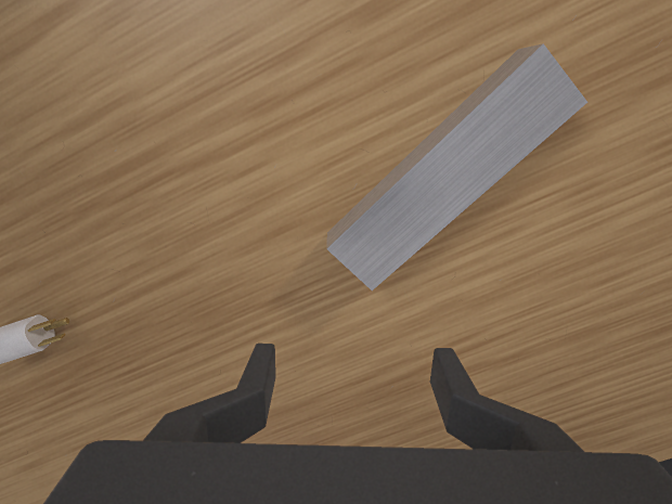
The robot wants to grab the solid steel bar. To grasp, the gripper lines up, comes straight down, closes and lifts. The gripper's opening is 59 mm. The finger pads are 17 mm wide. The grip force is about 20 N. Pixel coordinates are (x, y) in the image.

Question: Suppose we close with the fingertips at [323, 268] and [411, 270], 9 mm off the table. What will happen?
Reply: It slips out as the fingers close.
